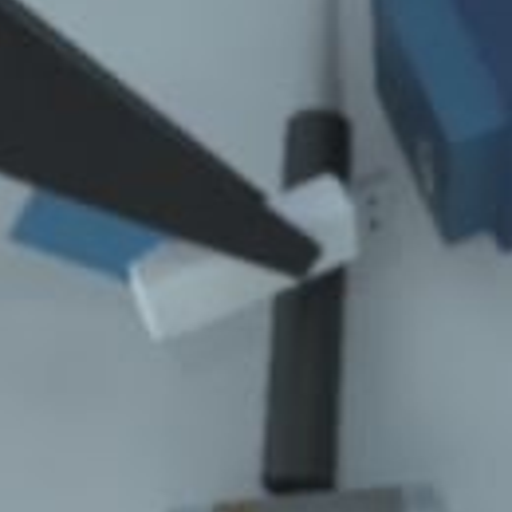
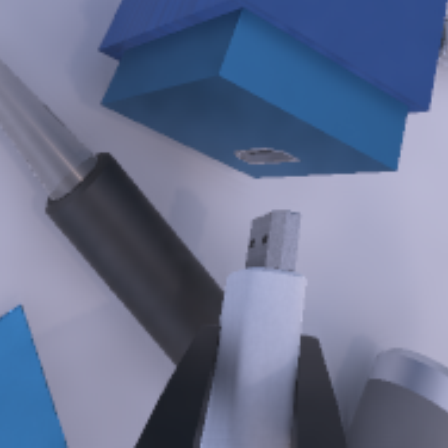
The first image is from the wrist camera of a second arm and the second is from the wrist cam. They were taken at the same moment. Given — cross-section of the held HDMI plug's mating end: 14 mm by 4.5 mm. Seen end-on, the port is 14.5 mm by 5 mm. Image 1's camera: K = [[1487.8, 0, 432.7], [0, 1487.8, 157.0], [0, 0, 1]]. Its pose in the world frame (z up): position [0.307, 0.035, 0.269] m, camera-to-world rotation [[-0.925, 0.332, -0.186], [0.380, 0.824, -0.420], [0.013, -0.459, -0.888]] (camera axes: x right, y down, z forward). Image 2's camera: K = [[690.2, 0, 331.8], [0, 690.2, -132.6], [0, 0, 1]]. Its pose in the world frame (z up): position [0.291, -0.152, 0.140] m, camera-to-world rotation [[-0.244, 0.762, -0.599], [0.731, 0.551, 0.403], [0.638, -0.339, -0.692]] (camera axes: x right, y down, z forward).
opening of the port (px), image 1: [426, 165]
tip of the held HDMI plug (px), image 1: [388, 195]
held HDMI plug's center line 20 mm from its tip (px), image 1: [288, 239]
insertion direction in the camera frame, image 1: [0.92, -0.33, 0.19]
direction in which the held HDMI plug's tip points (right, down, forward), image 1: [0.87, -0.38, 0.32]
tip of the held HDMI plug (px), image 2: [273, 217]
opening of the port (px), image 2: [263, 156]
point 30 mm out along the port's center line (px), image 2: [206, 345]
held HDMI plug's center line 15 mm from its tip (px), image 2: [260, 316]
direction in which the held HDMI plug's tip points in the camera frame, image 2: [0.09, -0.78, 0.62]
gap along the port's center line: 9.3 mm
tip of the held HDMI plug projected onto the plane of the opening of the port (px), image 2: [288, 164]
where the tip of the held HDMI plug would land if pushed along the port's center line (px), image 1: [435, 178]
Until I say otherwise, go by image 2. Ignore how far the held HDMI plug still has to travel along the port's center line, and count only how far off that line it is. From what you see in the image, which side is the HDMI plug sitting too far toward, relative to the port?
The right
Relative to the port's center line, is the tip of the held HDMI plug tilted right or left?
left
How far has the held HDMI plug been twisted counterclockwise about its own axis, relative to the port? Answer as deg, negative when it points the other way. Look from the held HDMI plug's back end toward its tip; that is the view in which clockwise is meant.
15
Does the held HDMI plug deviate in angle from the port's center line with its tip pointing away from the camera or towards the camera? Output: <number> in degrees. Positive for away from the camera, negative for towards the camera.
1
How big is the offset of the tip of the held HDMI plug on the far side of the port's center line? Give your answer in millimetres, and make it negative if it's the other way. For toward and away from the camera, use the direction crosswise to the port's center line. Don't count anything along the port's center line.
0.2
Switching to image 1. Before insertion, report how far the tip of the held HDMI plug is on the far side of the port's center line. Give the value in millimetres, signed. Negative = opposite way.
-4.1
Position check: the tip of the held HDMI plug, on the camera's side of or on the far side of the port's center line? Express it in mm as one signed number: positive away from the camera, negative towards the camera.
-4.1
